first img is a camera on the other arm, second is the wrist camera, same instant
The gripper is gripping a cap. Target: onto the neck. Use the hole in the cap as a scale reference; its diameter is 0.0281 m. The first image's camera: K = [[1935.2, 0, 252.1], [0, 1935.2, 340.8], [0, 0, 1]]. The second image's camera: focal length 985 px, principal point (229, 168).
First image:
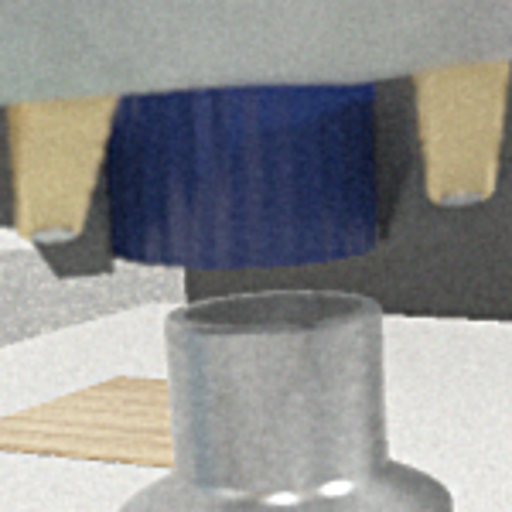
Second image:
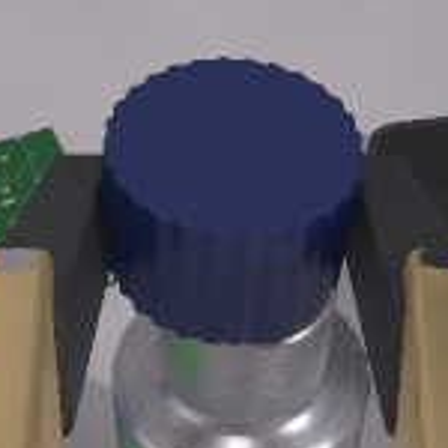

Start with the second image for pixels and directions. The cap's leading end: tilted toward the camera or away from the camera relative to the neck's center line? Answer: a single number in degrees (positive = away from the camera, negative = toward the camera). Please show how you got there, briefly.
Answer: Leading end at (225, 248)
20 mm back along its center line: (234, 146)
If it were straight, that would be at (229, 145)
The difference has a component of 0.1 px toward the camera
At about 5.4 px/mm, that's 0.1 / 5.4 = 0.0 mm
Its back end leans asin(0.0 / 20) = 0° that way
=> 0

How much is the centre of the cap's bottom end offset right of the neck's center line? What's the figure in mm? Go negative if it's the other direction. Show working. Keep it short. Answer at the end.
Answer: Leading end at (225, 248), neck at (246, 272)
Gap along the axis ≈ 8.3 mm
Pushed straight on, it lands at (224, 284)
Its miss has a component of 21.6 px left
Scale that way ≈ 6.74 px/mm
Offset = 21.6 / 6.74 = 3.2 mm
=> -3.2

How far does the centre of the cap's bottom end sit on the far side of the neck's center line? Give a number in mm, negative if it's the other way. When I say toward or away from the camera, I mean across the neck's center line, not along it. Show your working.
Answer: The second image: leading end at (225, 248), neck at (246, 272)
The first image: leading end at (243, 248), neck at (272, 309)
Let g be the gap along the axis, d the offset away from the second image's camera, and s the offset to the right in the second image
s ≈ -3.2 mm
In the second image it looks 3.2 mm out along the axis: 0.63 g + 0.77 d + 0.01 s = 3.2
In the first image it looks 7.7 mm out along the axis: 0.98 g + 0.18 d = 7.7
Solving: g = 8.3 mm, d = -2.6 mm
=> -2.6

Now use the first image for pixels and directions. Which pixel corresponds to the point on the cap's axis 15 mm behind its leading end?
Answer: (239, 126)

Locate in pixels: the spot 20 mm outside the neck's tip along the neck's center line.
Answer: (263, 149)

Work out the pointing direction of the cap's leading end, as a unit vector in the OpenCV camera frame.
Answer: [0.03, 0.98, 0.19]

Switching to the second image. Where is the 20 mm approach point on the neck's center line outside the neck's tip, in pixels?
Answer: (252, 178)

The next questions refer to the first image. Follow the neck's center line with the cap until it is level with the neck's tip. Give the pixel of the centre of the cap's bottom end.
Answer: (247, 314)
